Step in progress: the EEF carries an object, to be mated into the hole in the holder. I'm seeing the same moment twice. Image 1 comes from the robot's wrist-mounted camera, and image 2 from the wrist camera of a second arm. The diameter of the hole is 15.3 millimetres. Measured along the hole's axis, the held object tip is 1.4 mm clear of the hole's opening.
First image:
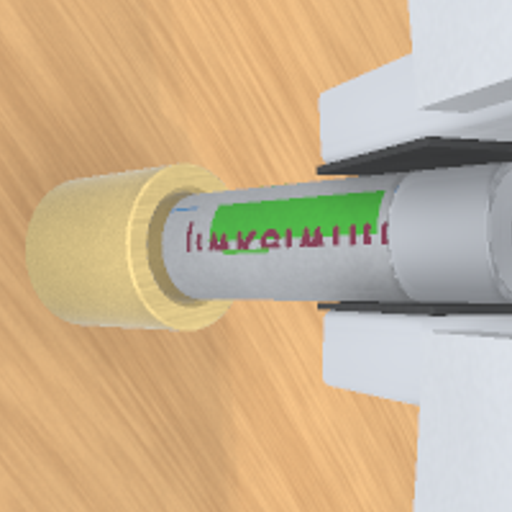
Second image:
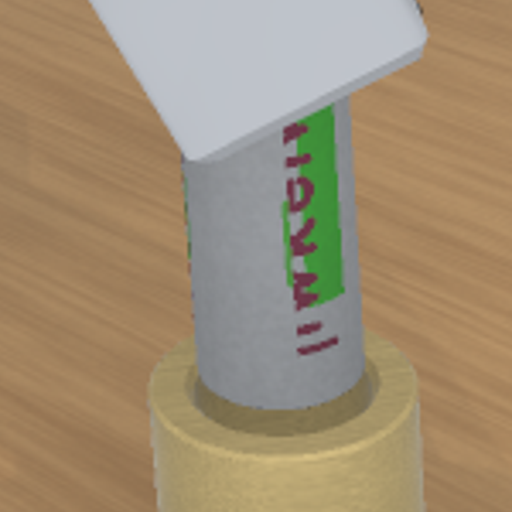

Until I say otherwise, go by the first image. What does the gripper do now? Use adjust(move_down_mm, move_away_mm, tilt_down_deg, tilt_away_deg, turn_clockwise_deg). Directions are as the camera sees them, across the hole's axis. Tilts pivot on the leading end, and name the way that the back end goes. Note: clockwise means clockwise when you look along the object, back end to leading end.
adjust(0.0, 0.0, 0, 0, 0)
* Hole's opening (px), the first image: (191, 246)
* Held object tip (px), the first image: (198, 246)
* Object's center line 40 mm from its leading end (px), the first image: (443, 235)
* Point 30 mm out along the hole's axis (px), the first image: (362, 239)
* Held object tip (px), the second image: (280, 367)
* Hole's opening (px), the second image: (281, 381)
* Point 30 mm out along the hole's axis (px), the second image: (260, 64)
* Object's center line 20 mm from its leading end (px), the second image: (266, 157)
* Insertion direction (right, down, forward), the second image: [0.10, 0.95, 0.29]
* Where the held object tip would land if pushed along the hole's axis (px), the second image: (281, 381)
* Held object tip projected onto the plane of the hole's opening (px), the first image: (191, 246)
